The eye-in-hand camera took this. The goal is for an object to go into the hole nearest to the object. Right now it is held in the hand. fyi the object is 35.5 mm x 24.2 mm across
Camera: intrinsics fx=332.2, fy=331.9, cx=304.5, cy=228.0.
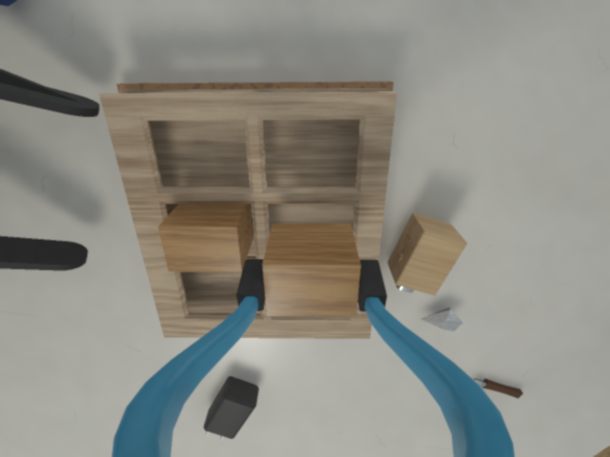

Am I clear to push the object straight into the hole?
Yes. It's lined up and straight, so push it straight in.
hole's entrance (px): (311, 233)
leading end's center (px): (311, 246)
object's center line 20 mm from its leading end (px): (311, 270)
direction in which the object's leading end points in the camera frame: [0.02, -0.45, 0.89]
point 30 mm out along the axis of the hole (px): (310, 266)
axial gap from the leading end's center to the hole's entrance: 13.2 mm
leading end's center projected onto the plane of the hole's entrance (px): (311, 233)
